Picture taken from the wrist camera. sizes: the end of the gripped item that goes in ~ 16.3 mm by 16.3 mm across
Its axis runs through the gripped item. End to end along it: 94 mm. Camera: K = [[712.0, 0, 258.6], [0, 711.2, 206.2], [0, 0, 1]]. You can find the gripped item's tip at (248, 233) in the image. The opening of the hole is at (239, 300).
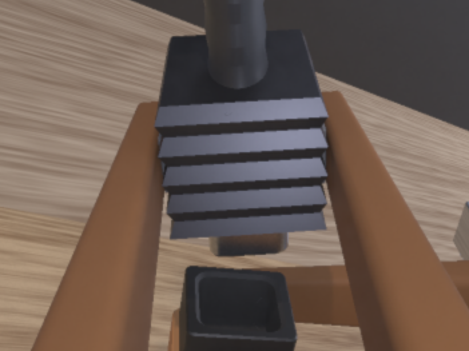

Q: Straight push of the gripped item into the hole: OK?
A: Not yet. Tilt the gripped item's rear end 11.9° right and 2.4° away from the camera, pivoting on its tip. Twist it 2.9° counterclockwise, as seen from its rear end. Shift the gripped item 0.9 mm right and 7.1 mm toward the camera. Then slide it straight in.
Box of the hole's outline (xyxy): [198, 272, 283, 330]
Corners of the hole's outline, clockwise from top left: (198, 272), (273, 278), (283, 330), (200, 325)
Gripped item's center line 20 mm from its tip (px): (243, 151)
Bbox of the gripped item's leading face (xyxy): [211, 211, 287, 257]
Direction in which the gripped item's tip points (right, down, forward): [0.04, 0.84, 0.55]
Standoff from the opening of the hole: 12.5 mm
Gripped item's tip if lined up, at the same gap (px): (248, 253)
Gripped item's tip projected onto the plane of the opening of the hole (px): (239, 279)
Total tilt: 12.1°
